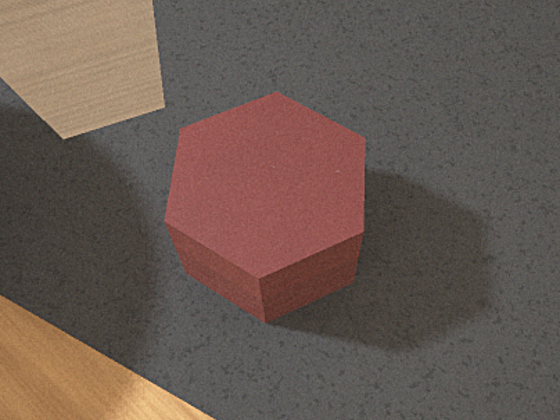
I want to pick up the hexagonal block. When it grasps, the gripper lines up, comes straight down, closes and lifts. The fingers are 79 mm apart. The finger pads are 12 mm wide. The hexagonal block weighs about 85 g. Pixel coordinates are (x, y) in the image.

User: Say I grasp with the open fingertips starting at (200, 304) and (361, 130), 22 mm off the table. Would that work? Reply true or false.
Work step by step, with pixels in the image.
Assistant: Way in: clear.
The fingers overlap it by 13 mm from their tips.
Width at the pads: 56 mm
Once gripped, the pads press on it about 5° from head-on.
Weight: about 85 g
Center of mass: (271, 209), 6 mm horizontally from the middle of where it's gripped
The pads can hold that.
Answer: true
